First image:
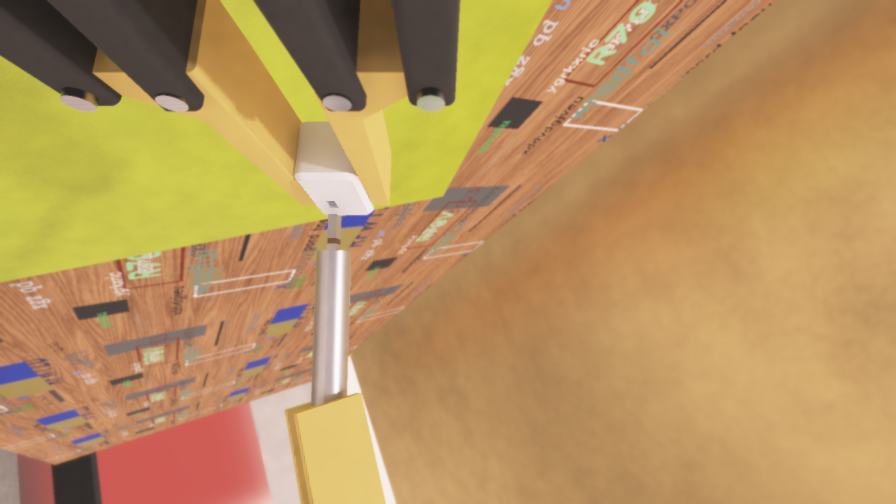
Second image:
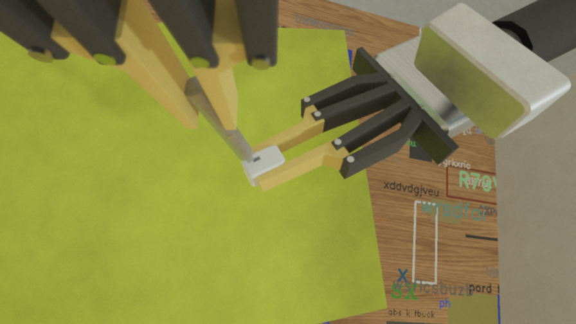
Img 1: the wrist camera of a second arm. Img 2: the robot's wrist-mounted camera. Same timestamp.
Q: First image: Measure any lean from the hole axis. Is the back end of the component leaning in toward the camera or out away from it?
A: away

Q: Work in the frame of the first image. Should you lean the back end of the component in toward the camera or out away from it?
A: toward

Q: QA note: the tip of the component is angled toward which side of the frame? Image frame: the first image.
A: Left

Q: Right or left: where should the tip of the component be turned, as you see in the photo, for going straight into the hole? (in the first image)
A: right

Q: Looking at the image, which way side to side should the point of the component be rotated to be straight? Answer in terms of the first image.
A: Right

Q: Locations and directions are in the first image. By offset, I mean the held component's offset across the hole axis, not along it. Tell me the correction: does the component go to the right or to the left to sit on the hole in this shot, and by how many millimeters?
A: To the left, 1.2 millimeters

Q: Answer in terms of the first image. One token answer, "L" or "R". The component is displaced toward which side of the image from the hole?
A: R

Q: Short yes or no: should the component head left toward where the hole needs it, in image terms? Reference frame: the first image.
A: Yes

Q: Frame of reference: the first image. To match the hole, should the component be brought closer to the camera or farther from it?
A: Closer
